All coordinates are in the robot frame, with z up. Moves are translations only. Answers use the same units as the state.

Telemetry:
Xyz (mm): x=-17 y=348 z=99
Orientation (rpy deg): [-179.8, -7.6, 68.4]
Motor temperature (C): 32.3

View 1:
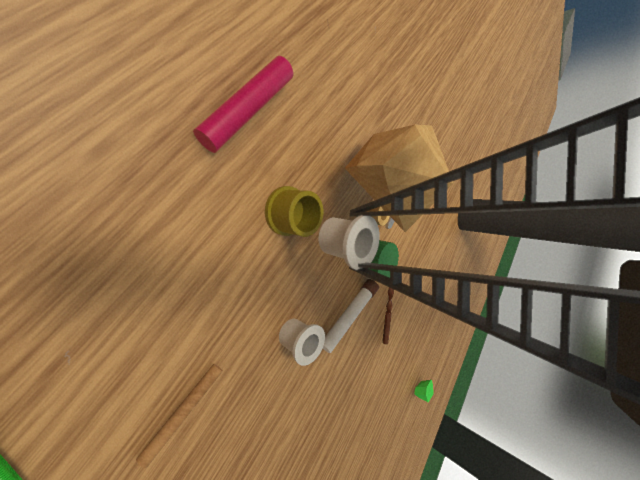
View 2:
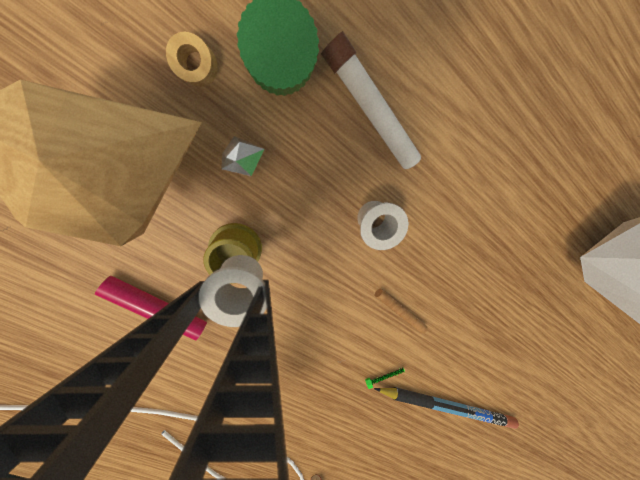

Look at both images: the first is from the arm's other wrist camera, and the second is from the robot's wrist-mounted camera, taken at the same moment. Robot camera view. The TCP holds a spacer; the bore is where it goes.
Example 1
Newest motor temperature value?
32.3 C

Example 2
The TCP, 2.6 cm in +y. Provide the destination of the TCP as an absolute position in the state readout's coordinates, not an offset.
x=-17 y=374 z=99
